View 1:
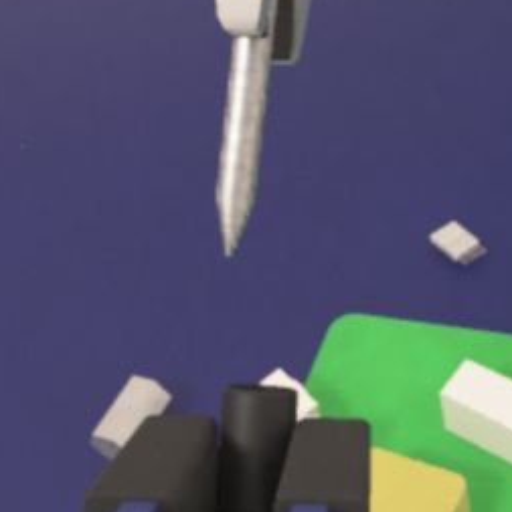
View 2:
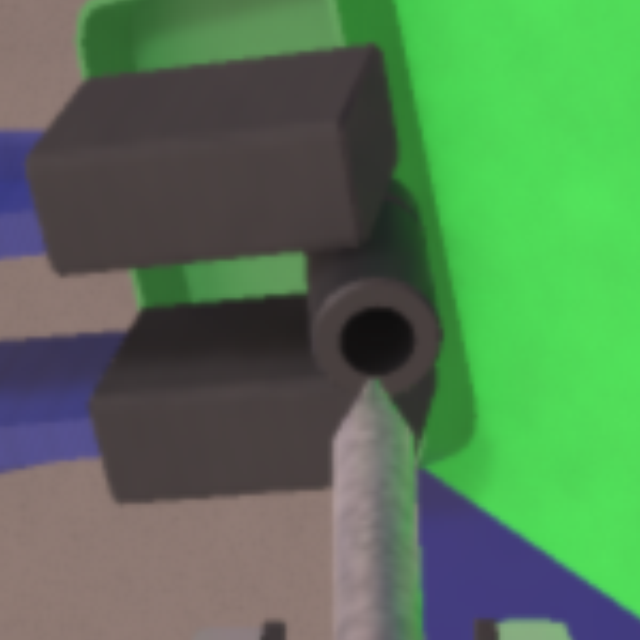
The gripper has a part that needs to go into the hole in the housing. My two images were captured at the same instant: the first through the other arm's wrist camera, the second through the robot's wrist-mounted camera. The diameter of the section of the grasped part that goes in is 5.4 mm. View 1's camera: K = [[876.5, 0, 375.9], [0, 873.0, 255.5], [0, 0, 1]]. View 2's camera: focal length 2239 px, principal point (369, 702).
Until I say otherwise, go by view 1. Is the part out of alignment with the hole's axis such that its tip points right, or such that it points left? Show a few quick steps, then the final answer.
Tip at (228, 255)
30 mm back along its center line: (252, 46)
If it were straight, that would be at (244, 48)
The difference has a component of 8.5 px right
At about 7.09 px/mm, that's 8.5 / 7.09 = 1.2 mm
Its tail end leans asin(1.2 / 30) = 2° that way, so its tip points left
Answer: Left
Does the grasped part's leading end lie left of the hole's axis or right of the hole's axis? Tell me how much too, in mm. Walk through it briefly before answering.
Tip at (228, 255), hole at (261, 387)
Gap along the axis ≈ 18.4 mm
Pushed straight in, it lands at (219, 385)
Its miss has a component of 42.2 px left
Scale that way ≈ 7.16 px/mm
Offset = 42.2 / 7.16 = 5.9 mm
Answer: 5.9 mm left
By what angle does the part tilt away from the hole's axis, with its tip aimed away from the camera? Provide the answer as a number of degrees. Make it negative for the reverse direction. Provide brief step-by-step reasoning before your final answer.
If it were straight, the part would be seen about 93° from end-on
It's seen about 89° from end-on
Its tail end leans 93 - 89 = 4° closer to the camera, so its tip points farther from the camera
Answer: +4
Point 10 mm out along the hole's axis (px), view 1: (266, 317)
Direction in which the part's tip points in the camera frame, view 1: [-0.11, 0.99, 0.00]
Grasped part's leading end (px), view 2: (373, 384)
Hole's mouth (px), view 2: (377, 341)
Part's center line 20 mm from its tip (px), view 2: (376, 543)
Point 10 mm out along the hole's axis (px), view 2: (384, 400)
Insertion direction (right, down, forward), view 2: [-0.06, -0.58, 0.81]
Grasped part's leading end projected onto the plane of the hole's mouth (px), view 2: (359, 275)
